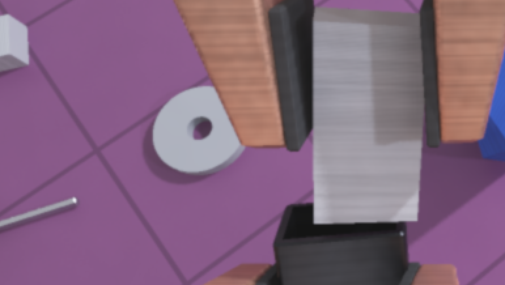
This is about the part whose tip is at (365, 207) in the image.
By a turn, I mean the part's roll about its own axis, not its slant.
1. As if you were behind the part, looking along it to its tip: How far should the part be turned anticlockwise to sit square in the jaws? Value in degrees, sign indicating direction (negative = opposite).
-9.7
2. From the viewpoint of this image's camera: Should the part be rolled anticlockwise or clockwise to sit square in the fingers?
clockwise
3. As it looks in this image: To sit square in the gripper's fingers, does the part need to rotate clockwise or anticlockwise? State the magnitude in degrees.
clockwise, 9.7°
